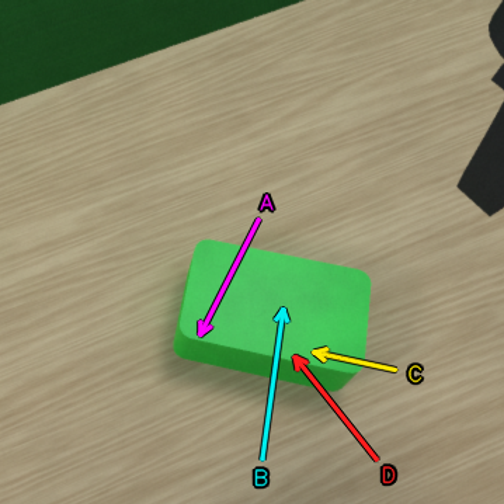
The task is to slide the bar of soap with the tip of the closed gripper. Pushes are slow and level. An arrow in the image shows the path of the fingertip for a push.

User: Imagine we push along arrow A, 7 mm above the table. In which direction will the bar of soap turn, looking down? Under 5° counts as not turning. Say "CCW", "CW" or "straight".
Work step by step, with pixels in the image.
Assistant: The push goes from (258, 219) to (200, 334).
In the image, it goes mostly down.
The center of mass is at (269, 314). Projected to the push's height, it's at (267, 319).
The push's line passes left of the center of mass.
Pushing down, left of the center of mass, turns it counterclockwise.
Answer: CCW
